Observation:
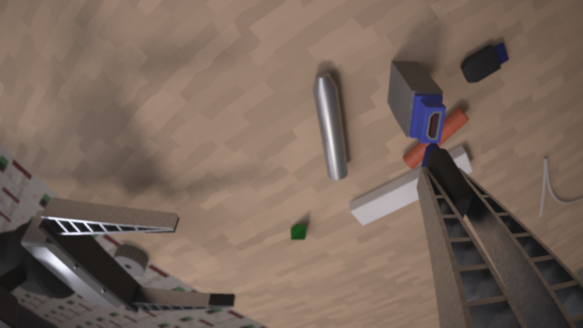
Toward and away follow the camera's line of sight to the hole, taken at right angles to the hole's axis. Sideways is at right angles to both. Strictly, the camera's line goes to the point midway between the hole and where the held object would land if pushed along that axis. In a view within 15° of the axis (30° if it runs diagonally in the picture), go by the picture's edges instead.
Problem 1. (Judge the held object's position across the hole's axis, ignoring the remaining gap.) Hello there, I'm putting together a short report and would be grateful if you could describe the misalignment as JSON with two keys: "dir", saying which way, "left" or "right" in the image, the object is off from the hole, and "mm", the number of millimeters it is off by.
{"dir": "left", "mm": 11}
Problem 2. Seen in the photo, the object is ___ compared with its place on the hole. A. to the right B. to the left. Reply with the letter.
B
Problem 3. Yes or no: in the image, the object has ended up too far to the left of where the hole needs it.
Yes
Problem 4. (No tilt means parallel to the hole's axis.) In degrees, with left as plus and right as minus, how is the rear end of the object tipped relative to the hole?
+2°
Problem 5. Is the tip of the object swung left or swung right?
It's swung right.
